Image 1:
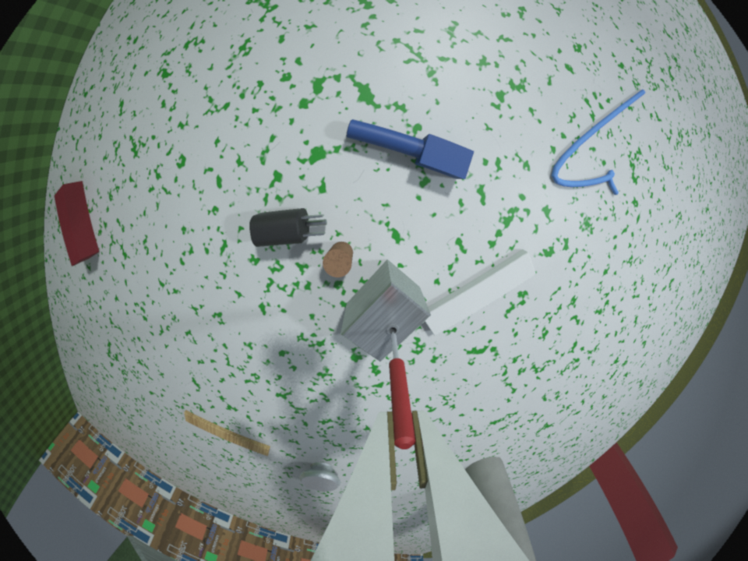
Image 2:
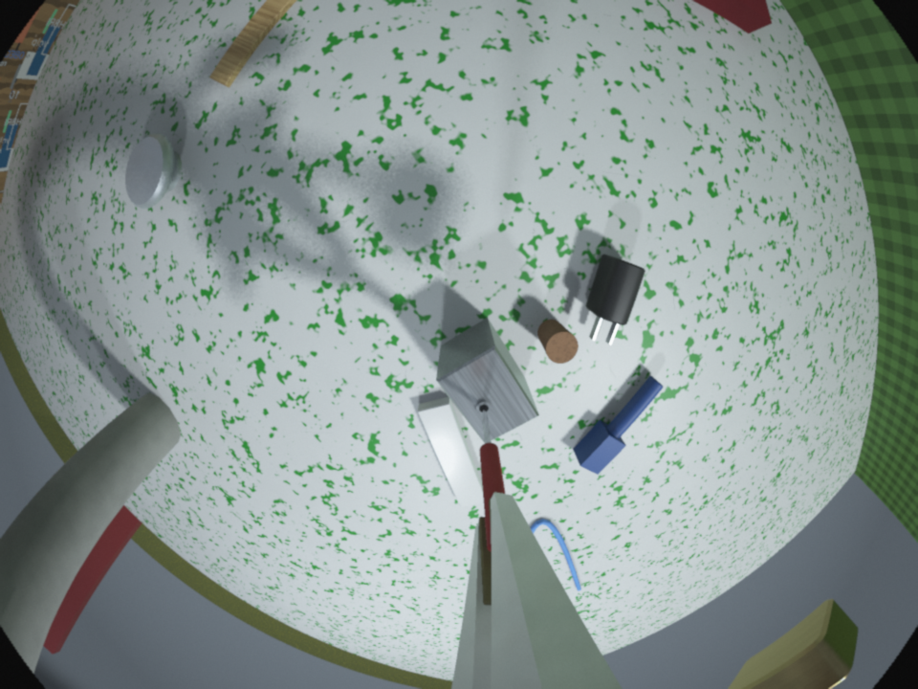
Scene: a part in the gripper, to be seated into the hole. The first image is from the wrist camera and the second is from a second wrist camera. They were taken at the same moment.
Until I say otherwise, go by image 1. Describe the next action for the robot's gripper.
It's lined up and straight, so push it straight in.
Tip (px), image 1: (393, 331)
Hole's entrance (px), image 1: (392, 330)
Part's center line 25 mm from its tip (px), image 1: (395, 354)
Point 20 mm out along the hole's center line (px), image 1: (394, 347)
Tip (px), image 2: (483, 410)
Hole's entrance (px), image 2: (483, 408)
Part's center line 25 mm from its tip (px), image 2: (487, 437)
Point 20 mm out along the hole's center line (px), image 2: (486, 429)
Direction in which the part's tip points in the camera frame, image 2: [0.00, -0.36, 0.93]
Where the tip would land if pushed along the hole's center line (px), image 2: (483, 408)
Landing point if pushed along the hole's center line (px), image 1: (392, 330)
